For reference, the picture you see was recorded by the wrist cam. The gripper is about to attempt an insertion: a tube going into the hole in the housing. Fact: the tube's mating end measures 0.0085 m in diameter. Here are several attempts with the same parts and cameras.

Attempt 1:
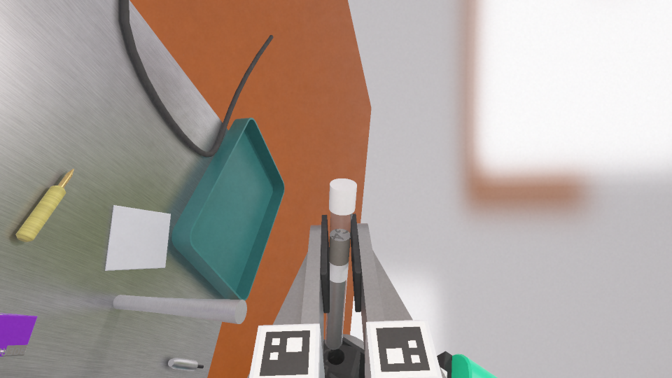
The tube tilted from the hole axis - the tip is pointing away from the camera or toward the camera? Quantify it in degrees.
toward, 4 deg
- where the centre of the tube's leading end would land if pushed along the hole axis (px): (333,355)

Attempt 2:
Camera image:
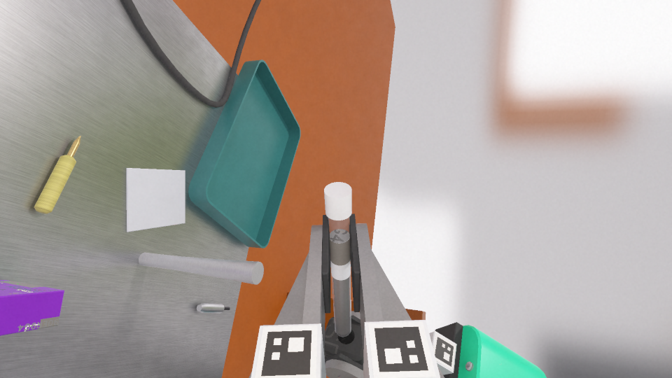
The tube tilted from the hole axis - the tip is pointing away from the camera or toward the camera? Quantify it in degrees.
toward, 8 deg
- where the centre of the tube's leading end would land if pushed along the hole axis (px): (343,334)

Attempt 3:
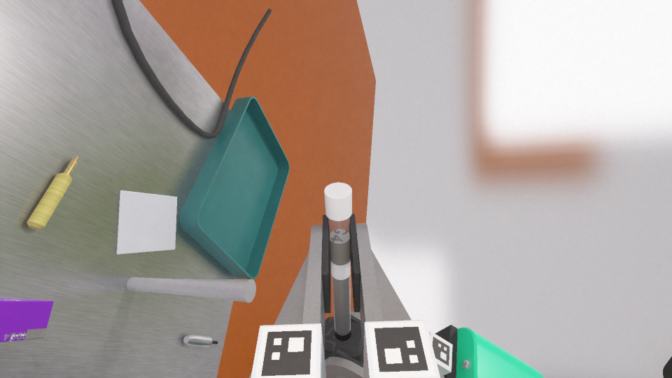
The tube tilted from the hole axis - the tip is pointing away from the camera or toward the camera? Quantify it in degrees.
0 deg
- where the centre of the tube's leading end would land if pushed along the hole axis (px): (342,333)

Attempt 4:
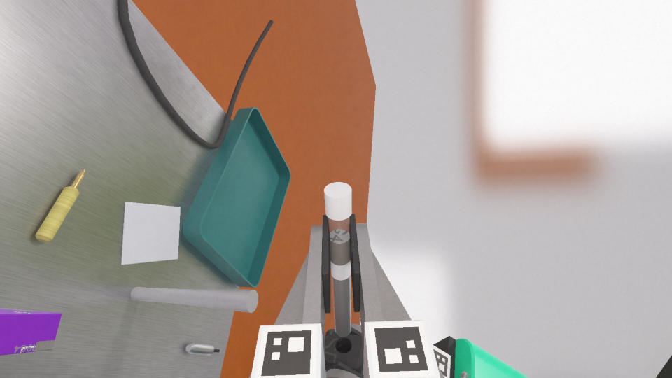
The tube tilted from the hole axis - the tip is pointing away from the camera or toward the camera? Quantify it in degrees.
0 deg
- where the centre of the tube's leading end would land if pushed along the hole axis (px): (343,345)

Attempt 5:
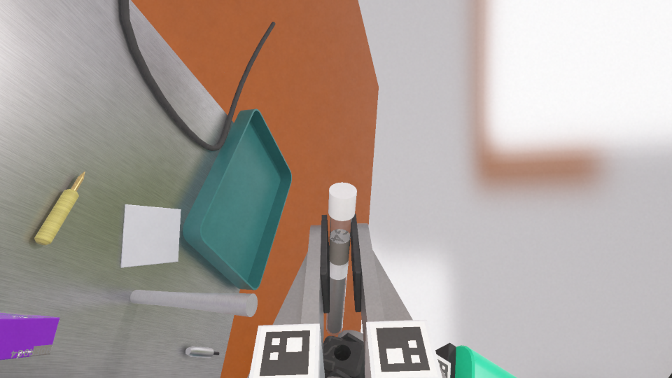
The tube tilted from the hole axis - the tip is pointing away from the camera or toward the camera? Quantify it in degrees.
away, 1 deg
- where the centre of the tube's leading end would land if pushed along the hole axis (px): (335,345)
